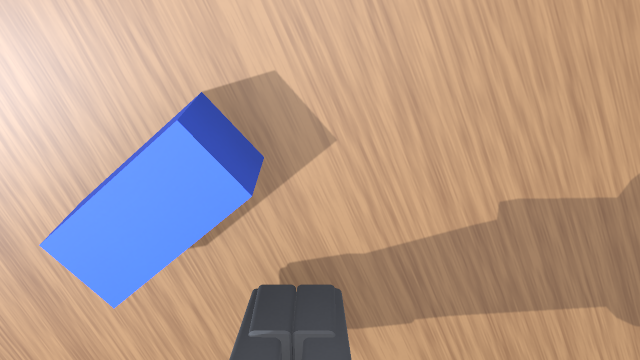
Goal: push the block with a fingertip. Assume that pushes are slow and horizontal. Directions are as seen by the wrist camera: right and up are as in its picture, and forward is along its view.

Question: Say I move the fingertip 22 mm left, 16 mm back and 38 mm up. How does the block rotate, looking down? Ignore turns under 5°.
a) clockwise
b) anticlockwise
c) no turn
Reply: b
